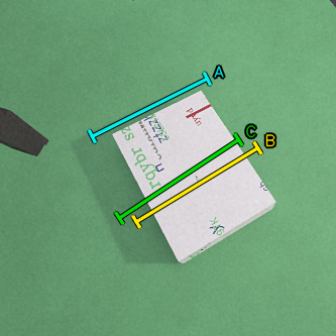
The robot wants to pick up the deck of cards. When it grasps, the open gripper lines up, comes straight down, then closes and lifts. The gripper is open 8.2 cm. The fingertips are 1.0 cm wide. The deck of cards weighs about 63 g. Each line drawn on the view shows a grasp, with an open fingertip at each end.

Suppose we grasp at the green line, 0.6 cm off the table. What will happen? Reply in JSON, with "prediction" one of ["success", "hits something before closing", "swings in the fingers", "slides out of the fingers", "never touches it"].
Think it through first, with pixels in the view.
Open fingertips: [119, 218] and [238, 139]
Way in: clear.
The fingers overlap it by 1.0 cm from their tips.
Width at the pads: 5.8 cm
Once gripped, the pads press on it head-on.
Weight: about 63 g
Center of mass: [192, 171], 0.2 cm horizontally from the middle of where it's gripped
The pads can hold that.
Answer: {"prediction": "success"}
